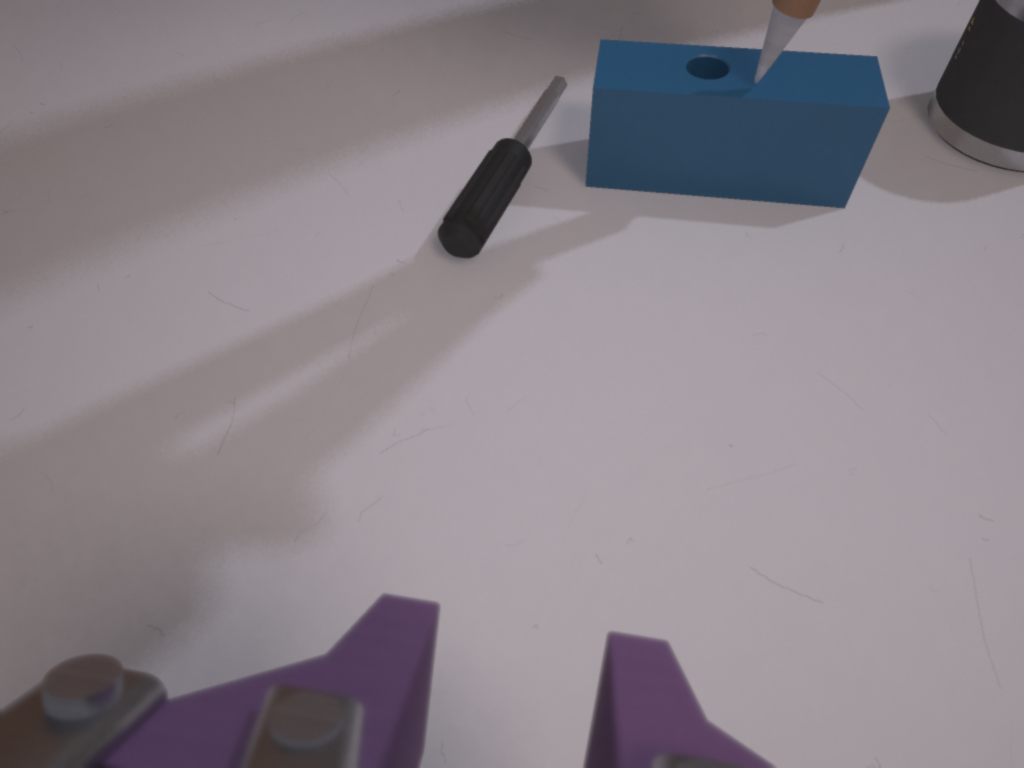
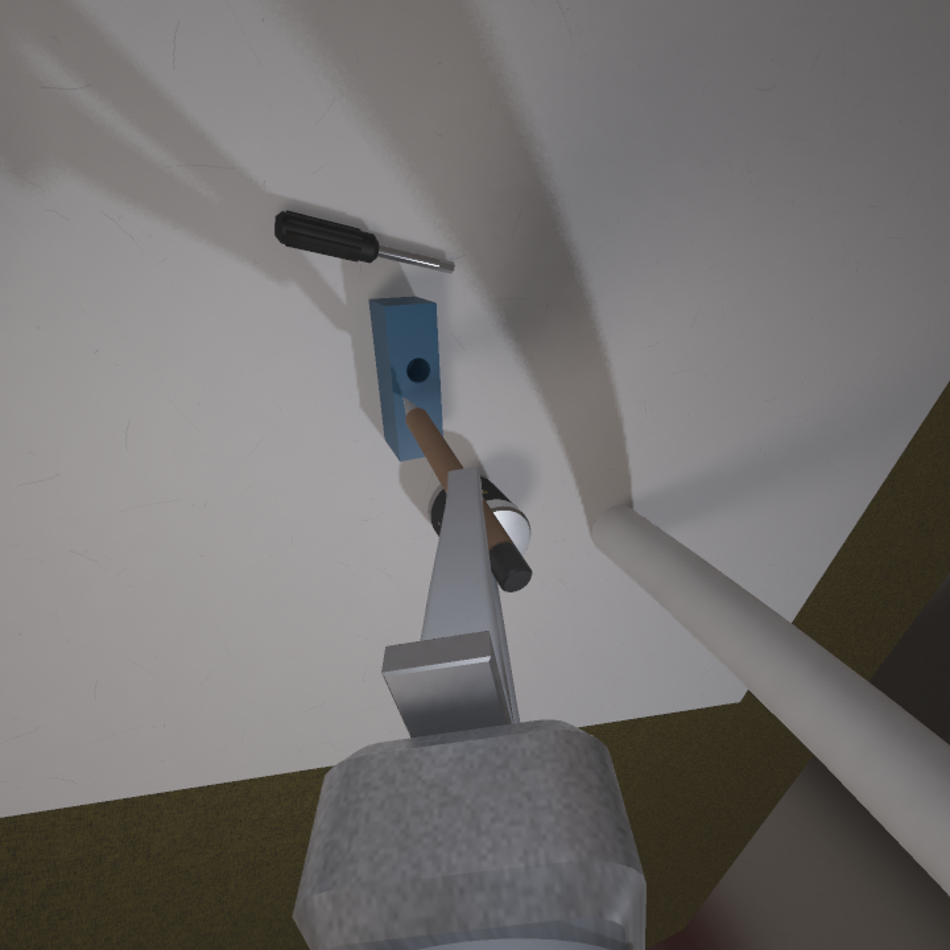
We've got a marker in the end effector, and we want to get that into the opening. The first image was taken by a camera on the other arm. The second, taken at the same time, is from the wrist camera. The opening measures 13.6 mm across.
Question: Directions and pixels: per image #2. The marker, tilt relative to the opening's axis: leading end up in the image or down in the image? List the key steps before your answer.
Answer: Leading end at (404, 398)
50 mm back along its center line: (432, 443)
If it were straight, that would be at (433, 426)
The difference has a component of 17.6 px down in the image
At about 1.93 px/mm, that's 17.6 / 1.93 = 9.1 mm
Its back end leans asin(9.1 / 50) = 10° that way, so its leading end points up in the image
Final answer: up
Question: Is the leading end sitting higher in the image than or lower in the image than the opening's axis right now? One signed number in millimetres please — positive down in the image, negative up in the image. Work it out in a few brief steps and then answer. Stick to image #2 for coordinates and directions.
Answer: Leading end at (404, 398), opening at (418, 370)
Gap along the axis ≈ 2.2 mm
Pushed straight in, it lands at (403, 397)
Its miss has a component of 25.0 px down in the image
Scale that way ≈ 1.73 px/mm
Offset = 25.0 / 1.73 = 14.5 mm
Final answer: +14.5
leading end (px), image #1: (756, 81)
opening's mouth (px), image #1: (707, 66)
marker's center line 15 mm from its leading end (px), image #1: (778, 35)
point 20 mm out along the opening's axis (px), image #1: (720, 3)
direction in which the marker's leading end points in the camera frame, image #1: [-0.16, 0.54, 0.82]
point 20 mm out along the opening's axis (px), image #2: (430, 378)
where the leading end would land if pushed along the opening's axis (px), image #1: (754, 88)
